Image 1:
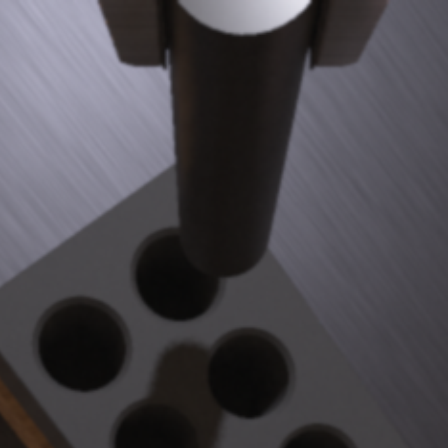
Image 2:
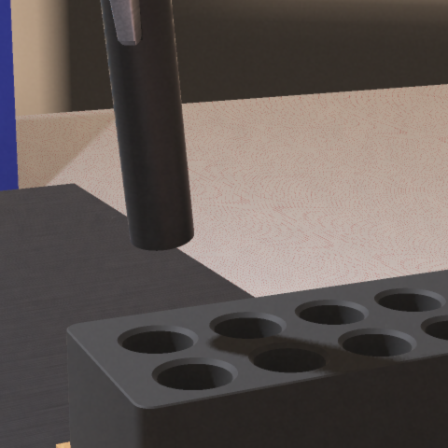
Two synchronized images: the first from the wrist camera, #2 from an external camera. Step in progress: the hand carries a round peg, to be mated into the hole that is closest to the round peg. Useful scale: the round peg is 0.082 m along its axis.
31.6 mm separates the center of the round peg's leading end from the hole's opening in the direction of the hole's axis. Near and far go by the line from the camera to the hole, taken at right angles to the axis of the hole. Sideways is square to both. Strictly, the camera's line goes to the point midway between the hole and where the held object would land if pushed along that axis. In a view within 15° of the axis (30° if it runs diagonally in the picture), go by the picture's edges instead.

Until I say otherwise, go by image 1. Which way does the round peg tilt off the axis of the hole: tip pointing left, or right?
right
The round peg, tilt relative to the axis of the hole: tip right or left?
right
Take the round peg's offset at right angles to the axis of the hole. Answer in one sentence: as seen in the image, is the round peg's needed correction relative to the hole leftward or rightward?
Its needed correction is leftward.
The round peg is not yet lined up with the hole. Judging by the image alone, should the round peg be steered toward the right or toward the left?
Toward the left
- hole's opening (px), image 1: (178, 276)
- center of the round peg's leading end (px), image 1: (224, 232)
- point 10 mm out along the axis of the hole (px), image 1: (185, 263)
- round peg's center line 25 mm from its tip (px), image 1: (228, 177)
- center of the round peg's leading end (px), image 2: (162, 236)
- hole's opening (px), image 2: (157, 339)
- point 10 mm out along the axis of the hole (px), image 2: (157, 308)
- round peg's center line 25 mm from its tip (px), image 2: (153, 160)
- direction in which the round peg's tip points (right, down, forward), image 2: [0.03, 0.90, 0.44]
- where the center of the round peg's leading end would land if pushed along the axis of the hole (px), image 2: (163, 333)
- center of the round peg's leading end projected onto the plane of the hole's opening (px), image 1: (197, 278)
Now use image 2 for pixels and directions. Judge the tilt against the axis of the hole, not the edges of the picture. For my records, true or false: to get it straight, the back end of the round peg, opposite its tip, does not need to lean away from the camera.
False
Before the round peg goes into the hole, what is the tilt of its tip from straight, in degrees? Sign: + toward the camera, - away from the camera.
-10°
